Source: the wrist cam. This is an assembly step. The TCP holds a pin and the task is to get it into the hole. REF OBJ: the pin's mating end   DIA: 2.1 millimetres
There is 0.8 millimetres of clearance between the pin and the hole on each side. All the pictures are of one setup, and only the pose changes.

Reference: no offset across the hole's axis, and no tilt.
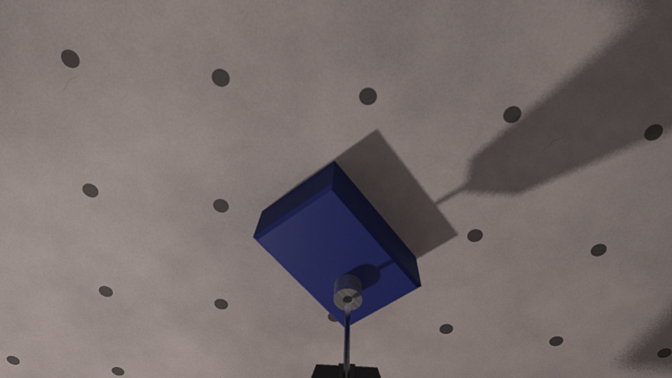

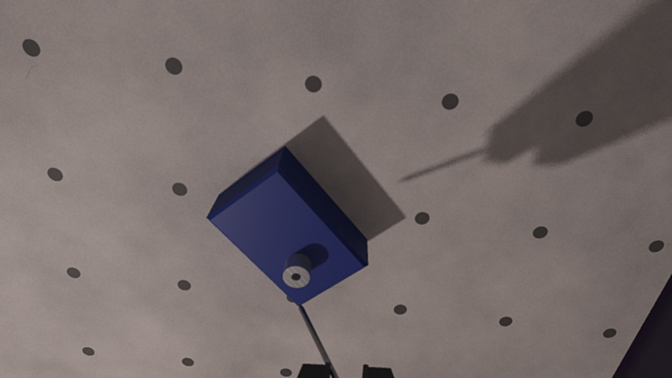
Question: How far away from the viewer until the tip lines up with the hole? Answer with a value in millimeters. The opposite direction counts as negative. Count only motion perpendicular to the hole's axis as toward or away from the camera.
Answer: 0.8

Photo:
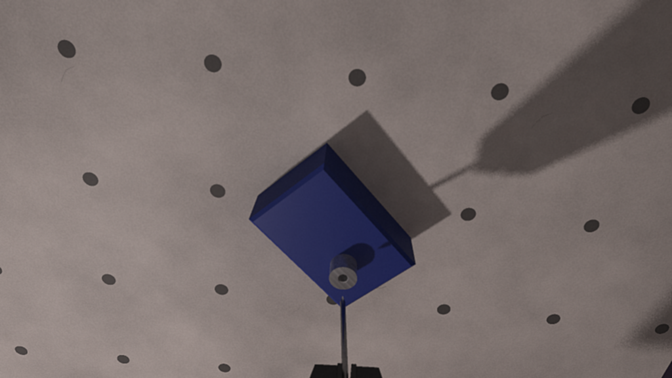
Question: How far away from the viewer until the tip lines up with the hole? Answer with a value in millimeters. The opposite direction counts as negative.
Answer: -2.2

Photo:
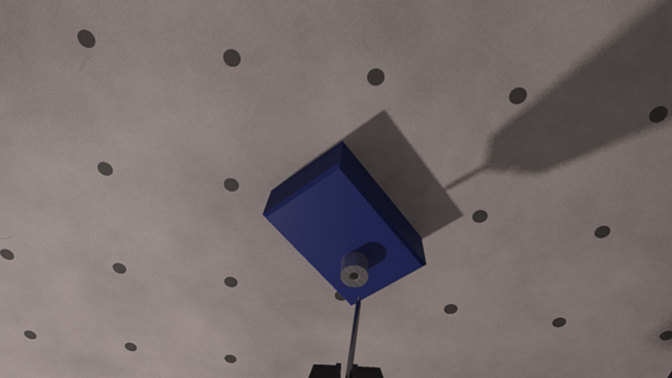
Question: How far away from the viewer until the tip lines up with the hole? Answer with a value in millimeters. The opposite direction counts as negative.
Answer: -1.6

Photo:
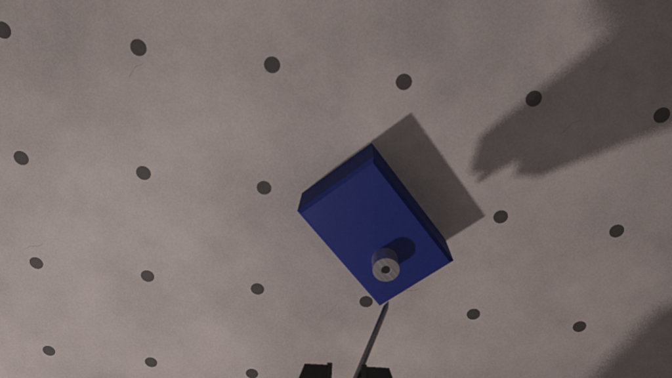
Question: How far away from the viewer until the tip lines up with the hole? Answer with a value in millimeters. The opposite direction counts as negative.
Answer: -2.5

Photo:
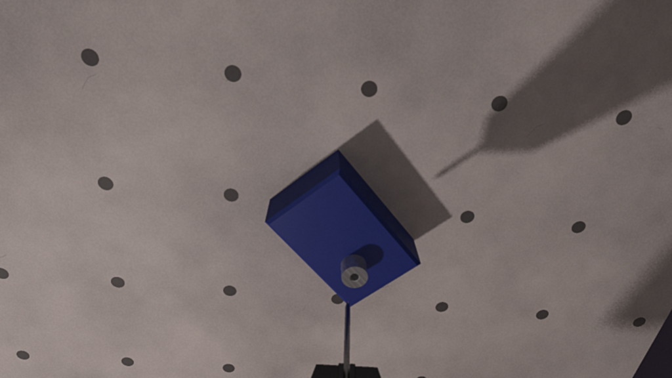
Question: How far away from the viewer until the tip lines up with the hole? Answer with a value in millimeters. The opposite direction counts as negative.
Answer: 1.6

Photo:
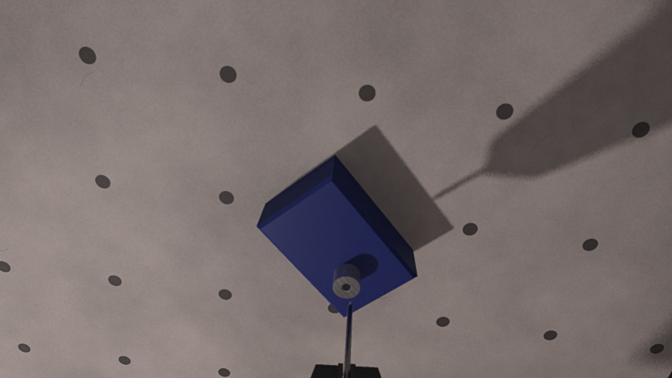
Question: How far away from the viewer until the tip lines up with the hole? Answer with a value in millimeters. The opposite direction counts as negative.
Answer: 0.5

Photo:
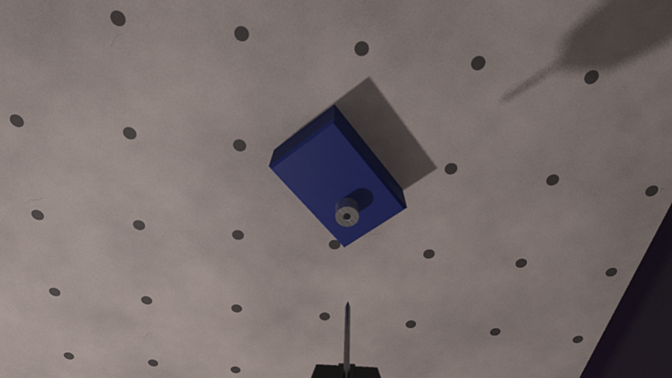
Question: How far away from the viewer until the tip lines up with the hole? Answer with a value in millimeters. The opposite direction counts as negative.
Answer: -6.9
